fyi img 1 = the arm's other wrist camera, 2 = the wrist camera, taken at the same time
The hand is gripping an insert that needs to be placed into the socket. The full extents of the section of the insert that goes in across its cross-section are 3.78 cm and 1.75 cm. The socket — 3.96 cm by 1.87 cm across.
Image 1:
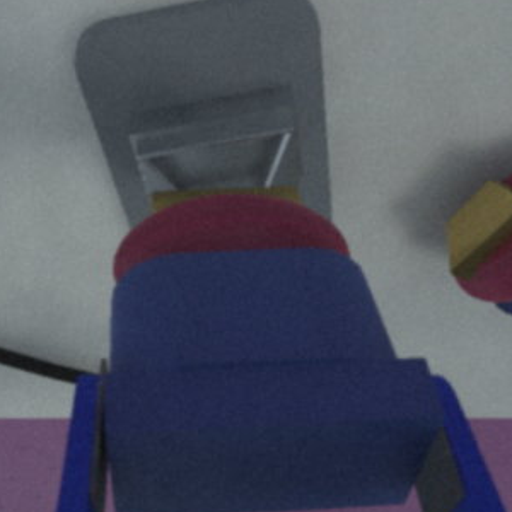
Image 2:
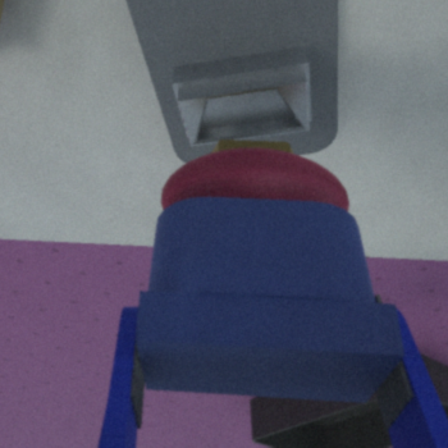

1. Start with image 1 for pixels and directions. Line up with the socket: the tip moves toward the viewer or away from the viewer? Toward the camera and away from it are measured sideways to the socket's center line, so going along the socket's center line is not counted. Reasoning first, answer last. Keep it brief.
Image 1: tip at (222, 212), socket at (220, 173)
Image 2: tip at (251, 157), socket at (245, 116)
Let g be the gap along the axis, d the offset away from image 1's camera, and s the offset to the right in image 1
s ≈ -1.0 mm
In image 1 it looks 10.4 mm out along the axis: 0.66 g + 0.75 d = 10.4
In image 2 it looks 14.1 mm out along the axis: 0.65 g - 0.76 d = 14.1
Solving: g = 18.7 mm, d = -2.6 mm
=> Away
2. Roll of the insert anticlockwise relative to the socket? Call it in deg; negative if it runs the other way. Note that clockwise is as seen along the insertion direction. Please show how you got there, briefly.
Across its tip, its midline runs from (157, 214) to (286, 209)
Matched to the socket, that would run from (159, 224) to (286, 200)
So it's rolled about 12° clockwise
=> -12
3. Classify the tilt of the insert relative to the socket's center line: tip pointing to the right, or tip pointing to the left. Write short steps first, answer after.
Tip at (222, 212)
50 mm back along its center line: (251, 377)
If it were straight, that would be at (243, 382)
The difference has a component of 8.6 px to the right
At about 4.89 px/mm, that's 8.6 / 4.89 = 1.8 mm
Its tail end leans asin(1.8 / 50) = 2° that way, so its tip points to the left
=> Left
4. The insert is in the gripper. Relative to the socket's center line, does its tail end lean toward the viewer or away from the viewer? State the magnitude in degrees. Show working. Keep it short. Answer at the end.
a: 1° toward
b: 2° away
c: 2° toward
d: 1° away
If it were straight, the insert would be seen about 45° from end-on
It's seen about 43° from end-on
Its tail end leans 45 - 43 = 2° toward the viewer, so its tip points away from the viewer
=> c
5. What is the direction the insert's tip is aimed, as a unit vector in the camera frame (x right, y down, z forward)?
[-0.06, -0.60, 0.80]
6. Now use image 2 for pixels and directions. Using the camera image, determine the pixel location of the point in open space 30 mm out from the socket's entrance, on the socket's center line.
(250, 177)
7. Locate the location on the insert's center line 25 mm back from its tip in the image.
(254, 218)
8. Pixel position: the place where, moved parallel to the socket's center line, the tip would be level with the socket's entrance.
(248, 121)
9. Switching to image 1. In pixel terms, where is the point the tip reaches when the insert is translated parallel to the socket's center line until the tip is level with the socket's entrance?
(216, 166)
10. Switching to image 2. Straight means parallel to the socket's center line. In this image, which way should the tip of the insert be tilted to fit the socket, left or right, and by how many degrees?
Left, 2 degrees
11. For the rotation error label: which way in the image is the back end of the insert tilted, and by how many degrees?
Left, 2°
